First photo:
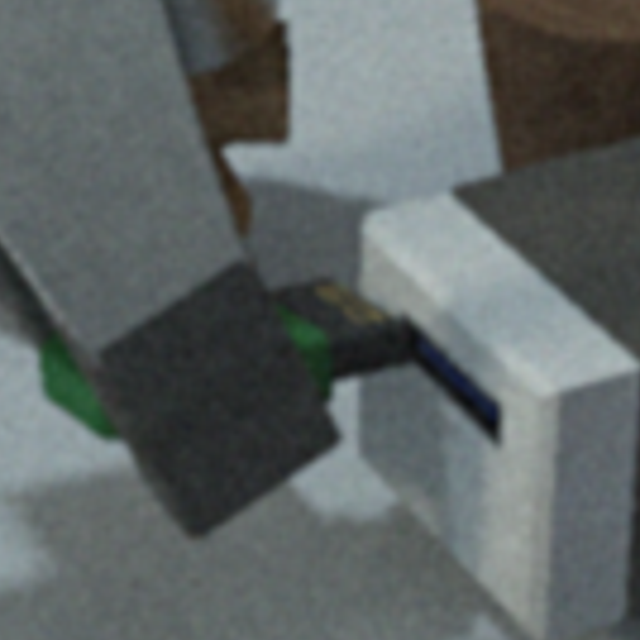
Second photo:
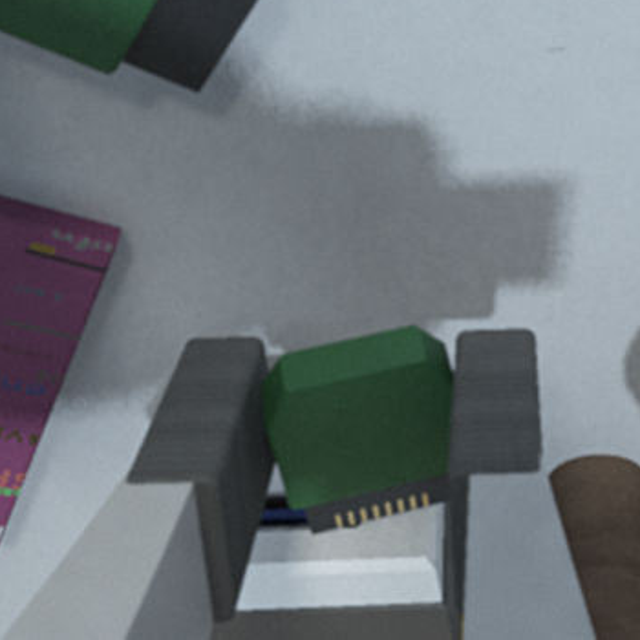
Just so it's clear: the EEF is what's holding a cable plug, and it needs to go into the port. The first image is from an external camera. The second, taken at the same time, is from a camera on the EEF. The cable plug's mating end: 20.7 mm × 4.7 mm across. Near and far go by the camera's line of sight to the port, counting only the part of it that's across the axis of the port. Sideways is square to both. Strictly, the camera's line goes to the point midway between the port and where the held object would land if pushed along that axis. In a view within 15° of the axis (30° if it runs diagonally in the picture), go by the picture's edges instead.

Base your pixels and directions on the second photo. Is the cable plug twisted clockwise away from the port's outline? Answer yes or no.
No
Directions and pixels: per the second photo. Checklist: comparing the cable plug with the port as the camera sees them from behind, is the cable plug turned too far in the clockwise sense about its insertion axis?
No
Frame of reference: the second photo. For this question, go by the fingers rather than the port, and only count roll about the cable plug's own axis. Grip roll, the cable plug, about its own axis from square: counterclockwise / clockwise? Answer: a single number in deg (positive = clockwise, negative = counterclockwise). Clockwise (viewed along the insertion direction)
-14
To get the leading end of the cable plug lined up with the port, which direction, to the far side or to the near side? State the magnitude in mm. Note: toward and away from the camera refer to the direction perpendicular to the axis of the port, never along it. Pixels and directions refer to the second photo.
Far side, 5 mm
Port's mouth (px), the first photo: (451, 380)
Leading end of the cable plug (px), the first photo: (370, 318)
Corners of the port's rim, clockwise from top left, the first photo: (405, 315), (501, 407), (499, 447), (404, 354)
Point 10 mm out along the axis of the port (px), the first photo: (371, 403)
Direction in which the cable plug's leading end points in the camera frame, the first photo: [0.89, -0.23, 0.40]
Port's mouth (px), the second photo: (286, 510)
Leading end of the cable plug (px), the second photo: (380, 503)
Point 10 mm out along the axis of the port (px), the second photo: (274, 475)
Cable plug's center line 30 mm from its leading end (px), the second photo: (358, 385)
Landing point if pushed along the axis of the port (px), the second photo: (382, 511)
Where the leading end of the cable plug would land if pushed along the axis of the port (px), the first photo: (388, 313)
